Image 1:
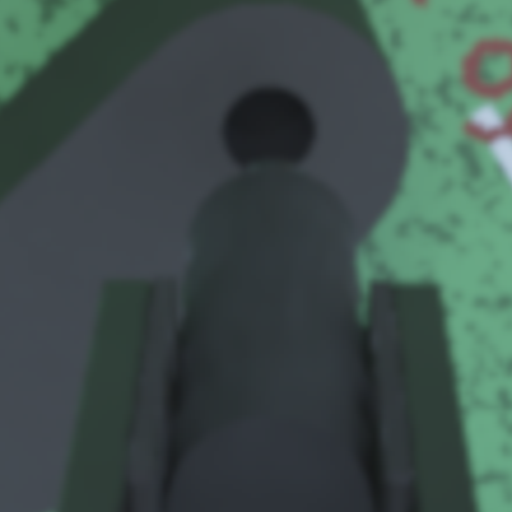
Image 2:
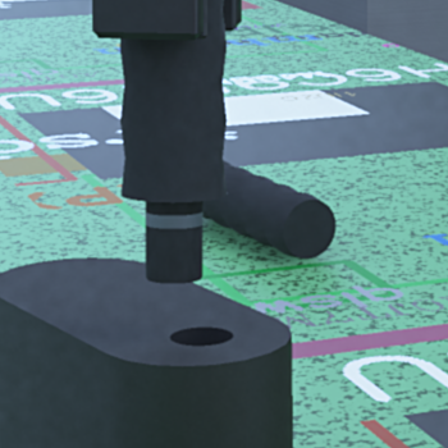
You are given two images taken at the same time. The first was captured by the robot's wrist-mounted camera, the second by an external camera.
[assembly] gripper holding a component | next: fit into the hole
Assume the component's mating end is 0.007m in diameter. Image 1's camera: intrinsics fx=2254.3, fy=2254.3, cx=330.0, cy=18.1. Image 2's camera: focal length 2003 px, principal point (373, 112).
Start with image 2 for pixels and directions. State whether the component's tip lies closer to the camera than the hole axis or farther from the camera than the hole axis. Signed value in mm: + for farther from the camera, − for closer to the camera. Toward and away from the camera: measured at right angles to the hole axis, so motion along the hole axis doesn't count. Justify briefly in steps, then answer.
Image 2: tip at (174, 278), hole at (201, 336)
Image 1: tip at (273, 199), hole at (269, 131)
Let g be the gap along the axis, d the offset away from image 2's camera, and s the offset to the right in image 2
s ≈ -3.2 mm
In image 2 it looks 7.1 mm out along the axis: 0.95 g + 0.3 d = 7.1
In image 1 it looks -0.9 mm across the axis (right is positive): -1.0 d - 0.03 s = -0.9
Solving: g = 7.2 mm, d = 1.0 mm
Answer: 1.0

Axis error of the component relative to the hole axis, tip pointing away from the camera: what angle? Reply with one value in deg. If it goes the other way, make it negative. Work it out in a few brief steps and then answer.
If it were straight, the component would be seen about 74° from end-on
It's seen about 79° from end-on
Its rear end leans 79 - 74 = 5° farther from the camera, so its tip points closer to the camera
Answer: -5

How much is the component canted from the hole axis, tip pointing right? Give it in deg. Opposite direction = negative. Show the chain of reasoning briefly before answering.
Tip at (174, 278)
20 mm back along its center line: (173, 115)
If it were straight, that would be at (170, 117)
The difference has a component of 3.1 px right
At about 8.35 px/mm, that's 3.1 / 8.35 = 0.4 mm
Its rear end leans asin(0.4 / 20) = 1° that way, so its tip points left
Answer: -1
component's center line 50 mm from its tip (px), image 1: (269, 503)
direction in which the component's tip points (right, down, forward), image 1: [-0.02, -0.27, 0.96]
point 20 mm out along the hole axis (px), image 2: (198, 176)
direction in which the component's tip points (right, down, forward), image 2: [-0.01, 0.99, 0.11]
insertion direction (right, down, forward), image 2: [0.00, 0.98, 0.19]
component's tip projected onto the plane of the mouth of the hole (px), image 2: (175, 334)
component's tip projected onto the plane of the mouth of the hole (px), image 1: (266, 169)
